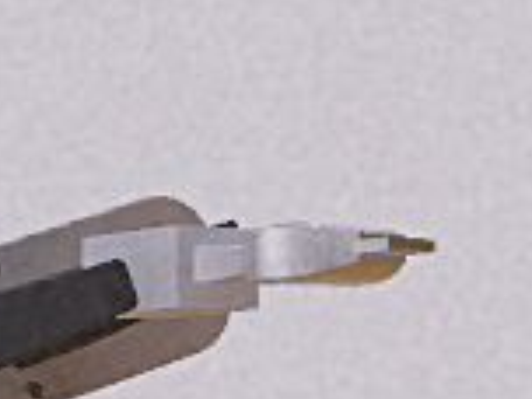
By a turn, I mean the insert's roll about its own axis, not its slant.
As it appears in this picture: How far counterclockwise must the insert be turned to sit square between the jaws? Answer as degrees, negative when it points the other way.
17.1

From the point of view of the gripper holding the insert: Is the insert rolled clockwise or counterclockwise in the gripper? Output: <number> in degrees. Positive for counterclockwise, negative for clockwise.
17.1
